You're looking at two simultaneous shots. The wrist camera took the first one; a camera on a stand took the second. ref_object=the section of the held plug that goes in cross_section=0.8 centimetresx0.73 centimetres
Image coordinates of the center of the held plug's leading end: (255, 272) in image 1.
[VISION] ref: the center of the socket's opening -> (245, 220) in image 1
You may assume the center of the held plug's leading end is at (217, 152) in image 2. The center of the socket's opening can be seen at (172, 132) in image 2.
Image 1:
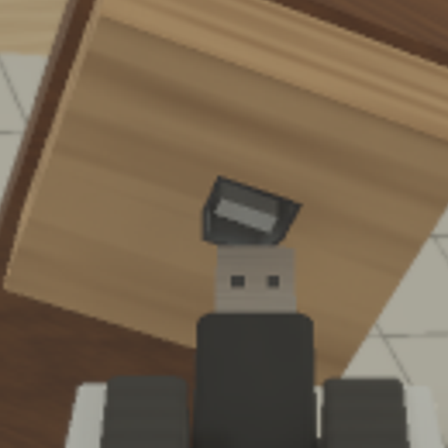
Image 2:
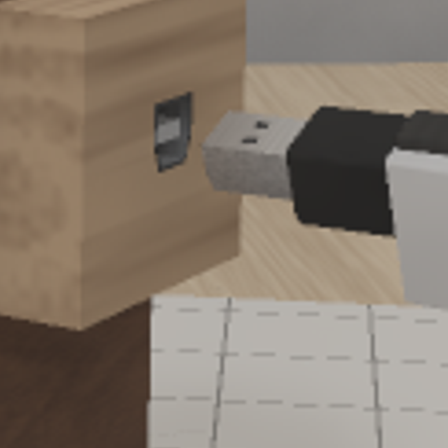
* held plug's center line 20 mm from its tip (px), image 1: (254, 408)
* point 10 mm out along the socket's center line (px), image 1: (241, 281)
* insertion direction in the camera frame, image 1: [0.04, -0.71, 0.70]
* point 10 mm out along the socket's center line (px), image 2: (245, 143)
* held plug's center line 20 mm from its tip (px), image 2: (370, 172)
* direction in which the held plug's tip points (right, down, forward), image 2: [-0.84, -0.09, 0.53]
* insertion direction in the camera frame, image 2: [-0.82, -0.10, 0.56]
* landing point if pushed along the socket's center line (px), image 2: (181, 147)
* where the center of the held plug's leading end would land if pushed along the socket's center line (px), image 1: (257, 241)

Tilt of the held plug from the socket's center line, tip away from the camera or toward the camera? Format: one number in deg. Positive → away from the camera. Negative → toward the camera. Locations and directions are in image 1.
0

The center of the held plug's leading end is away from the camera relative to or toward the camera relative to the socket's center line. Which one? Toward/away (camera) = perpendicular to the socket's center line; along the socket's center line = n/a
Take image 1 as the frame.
away

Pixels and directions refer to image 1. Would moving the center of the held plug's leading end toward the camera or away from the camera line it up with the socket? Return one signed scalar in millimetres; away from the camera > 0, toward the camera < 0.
-2.8

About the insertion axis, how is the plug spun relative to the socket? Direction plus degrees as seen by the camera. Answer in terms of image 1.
CCW 21°
